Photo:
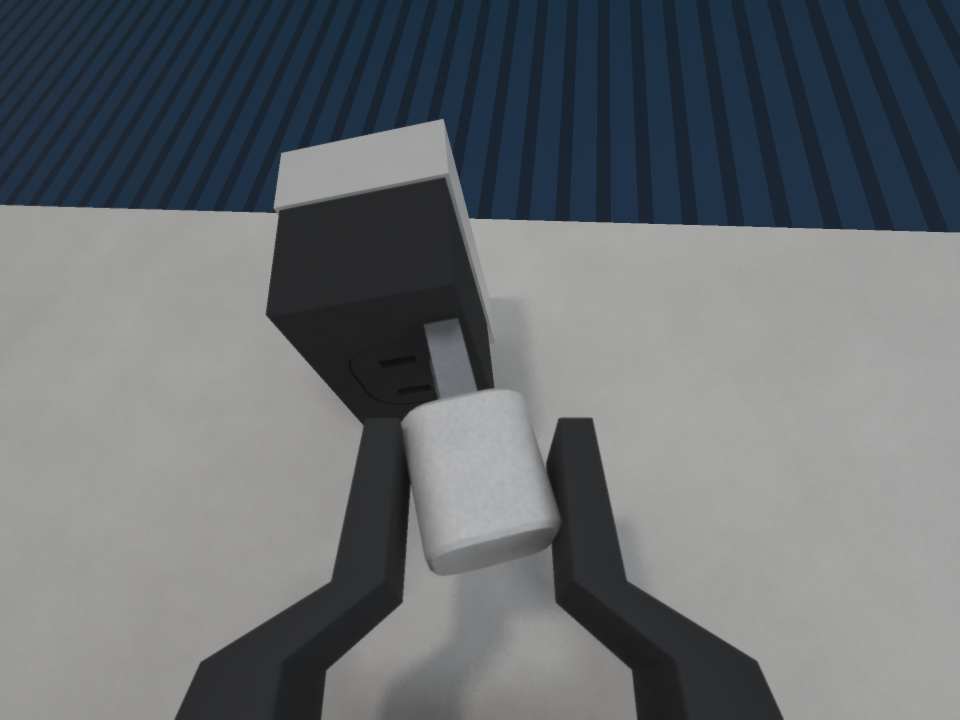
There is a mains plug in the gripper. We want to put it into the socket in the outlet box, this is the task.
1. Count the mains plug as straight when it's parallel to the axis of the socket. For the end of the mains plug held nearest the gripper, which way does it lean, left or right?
right

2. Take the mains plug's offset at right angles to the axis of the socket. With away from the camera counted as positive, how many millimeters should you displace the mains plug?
15 mm

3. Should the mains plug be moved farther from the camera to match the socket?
Yes

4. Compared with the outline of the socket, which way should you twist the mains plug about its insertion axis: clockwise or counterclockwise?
Twist it counterclockwise.

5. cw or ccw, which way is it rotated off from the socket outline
cw

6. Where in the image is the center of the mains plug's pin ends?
(442, 340)

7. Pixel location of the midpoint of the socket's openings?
(406, 376)

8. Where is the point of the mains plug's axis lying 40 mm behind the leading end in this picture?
(493, 549)

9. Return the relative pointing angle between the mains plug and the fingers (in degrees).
14°

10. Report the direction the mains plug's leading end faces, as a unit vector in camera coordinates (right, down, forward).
[-0.23, -0.85, 0.48]

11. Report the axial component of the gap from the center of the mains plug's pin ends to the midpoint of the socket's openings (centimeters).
0.1 cm

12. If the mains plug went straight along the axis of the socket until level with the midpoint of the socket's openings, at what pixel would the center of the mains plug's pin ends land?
(442, 337)
